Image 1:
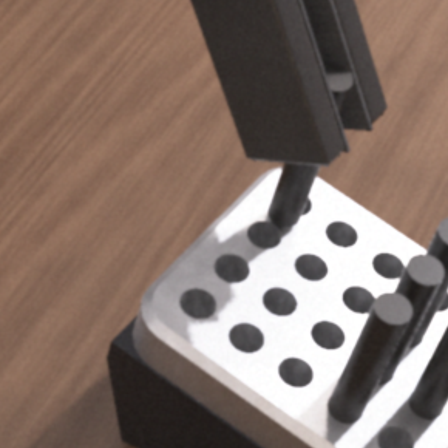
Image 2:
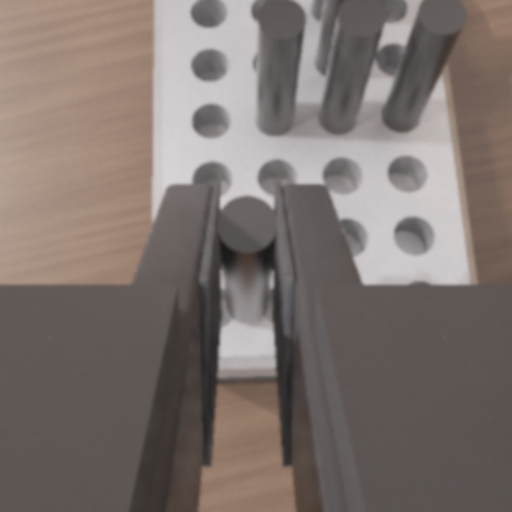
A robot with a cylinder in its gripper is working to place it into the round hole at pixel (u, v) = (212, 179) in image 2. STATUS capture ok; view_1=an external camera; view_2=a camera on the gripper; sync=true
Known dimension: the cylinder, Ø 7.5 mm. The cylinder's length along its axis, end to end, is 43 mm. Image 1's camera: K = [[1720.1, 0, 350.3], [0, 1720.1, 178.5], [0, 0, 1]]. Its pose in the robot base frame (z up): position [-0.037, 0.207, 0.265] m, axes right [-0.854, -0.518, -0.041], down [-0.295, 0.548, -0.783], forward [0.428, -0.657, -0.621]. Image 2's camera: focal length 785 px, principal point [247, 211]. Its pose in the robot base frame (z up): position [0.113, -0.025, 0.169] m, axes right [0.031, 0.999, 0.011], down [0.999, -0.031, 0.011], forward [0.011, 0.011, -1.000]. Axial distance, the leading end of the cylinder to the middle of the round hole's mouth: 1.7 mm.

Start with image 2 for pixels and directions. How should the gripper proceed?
Shift the cylinder 4.7 mm left and 24.4 mm away from the camera. Then slide it straight in.
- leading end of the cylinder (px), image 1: [284, 213]
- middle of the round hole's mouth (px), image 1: [388, 265]
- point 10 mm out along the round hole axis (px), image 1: [401, 237]
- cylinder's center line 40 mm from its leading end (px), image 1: [330, 88]
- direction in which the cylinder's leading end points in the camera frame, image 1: [-0.26, 0.63, 0.73]
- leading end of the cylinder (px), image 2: [247, 303]
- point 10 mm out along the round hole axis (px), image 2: [209, 158]
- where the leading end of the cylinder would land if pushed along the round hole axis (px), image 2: [247, 305]
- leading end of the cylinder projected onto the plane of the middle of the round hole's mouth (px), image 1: [282, 218]
